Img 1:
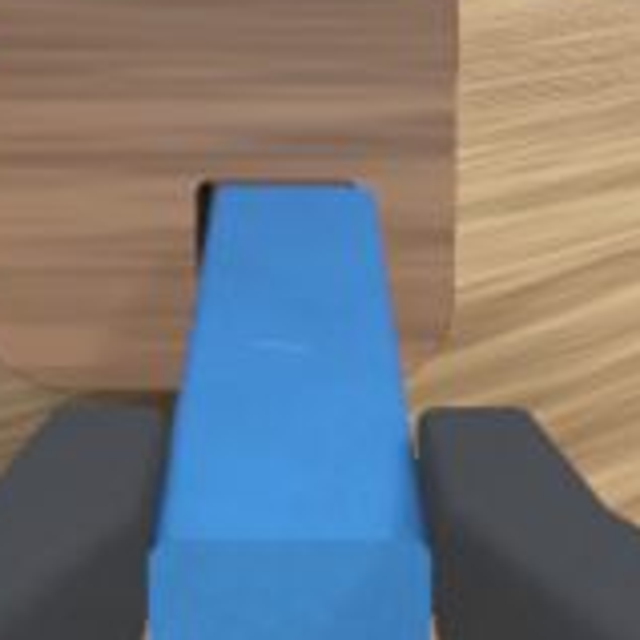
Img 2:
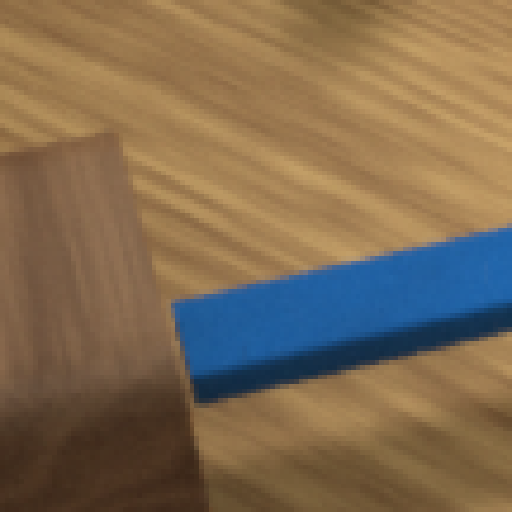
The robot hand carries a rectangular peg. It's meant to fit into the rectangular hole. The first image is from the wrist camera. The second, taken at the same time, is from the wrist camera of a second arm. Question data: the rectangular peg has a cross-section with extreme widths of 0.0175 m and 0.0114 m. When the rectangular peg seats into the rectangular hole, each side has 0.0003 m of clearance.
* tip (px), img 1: (293, 238)
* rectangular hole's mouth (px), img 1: (277, 232)
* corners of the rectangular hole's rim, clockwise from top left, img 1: (195, 179), (360, 179), (359, 286), (194, 285)
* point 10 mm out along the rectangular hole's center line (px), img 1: (276, 256)
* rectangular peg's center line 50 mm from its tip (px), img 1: (292, 383)
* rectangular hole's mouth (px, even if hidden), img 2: (171, 366)
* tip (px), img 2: (183, 355)
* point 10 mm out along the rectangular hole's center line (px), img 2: (224, 354)
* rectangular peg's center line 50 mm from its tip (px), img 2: (440, 295)
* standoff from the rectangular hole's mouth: 2.7 mm
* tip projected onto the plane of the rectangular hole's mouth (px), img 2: (169, 358)
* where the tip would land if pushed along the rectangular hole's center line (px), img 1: (293, 232)
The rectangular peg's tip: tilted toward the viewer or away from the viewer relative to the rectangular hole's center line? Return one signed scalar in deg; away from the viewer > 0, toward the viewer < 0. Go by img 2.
0
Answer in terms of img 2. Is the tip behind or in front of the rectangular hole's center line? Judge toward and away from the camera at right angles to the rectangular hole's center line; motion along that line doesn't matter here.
behind
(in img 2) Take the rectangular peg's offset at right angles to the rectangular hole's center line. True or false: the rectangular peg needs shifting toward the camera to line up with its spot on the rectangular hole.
True
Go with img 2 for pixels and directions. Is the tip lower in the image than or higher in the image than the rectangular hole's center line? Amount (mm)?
higher, 1.6 mm
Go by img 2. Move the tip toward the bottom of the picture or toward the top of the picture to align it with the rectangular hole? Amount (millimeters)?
down, 1.6 mm
